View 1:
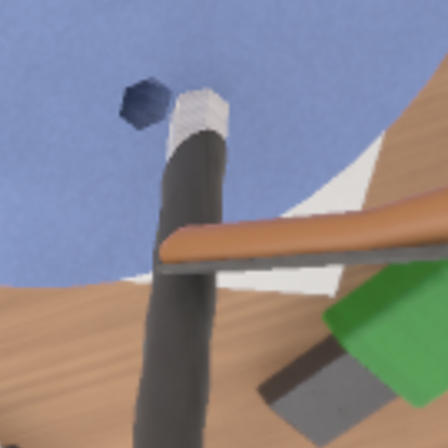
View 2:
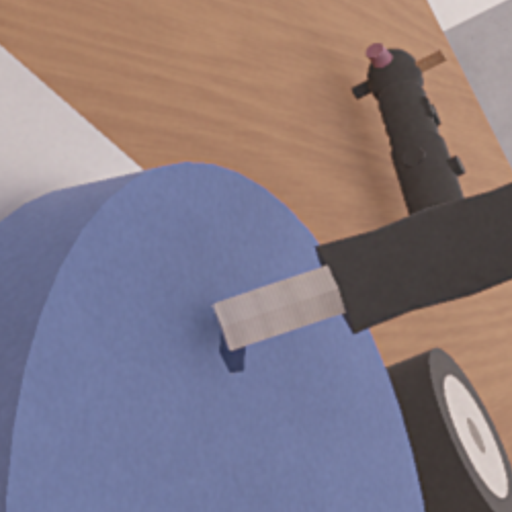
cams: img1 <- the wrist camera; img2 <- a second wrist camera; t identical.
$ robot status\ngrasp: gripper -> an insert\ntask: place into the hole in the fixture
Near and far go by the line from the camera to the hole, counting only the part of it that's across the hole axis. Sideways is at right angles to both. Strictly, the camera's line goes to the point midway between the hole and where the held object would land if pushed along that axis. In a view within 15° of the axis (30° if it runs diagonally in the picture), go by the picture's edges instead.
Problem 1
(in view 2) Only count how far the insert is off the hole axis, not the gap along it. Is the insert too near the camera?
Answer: Yes
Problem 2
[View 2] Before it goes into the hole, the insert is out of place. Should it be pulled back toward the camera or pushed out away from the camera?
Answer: Pushed out
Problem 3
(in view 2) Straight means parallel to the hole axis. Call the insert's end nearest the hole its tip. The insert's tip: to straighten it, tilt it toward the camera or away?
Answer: Away, by 31.3°.
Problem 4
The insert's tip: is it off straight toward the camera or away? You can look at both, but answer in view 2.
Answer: Toward, by 31.3°.
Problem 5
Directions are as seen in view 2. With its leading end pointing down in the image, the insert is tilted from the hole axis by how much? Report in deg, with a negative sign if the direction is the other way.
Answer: 10.7
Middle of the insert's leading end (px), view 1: (199, 108)
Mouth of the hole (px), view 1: (145, 103)
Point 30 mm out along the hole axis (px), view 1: (313, 181)
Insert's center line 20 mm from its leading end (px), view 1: (188, 230)
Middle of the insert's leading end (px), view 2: (220, 327)
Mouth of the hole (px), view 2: (232, 348)
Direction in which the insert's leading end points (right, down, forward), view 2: [-0.93, 0.33, 0.12]
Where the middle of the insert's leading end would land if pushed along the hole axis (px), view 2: (207, 329)
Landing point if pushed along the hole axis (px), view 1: (192, 105)
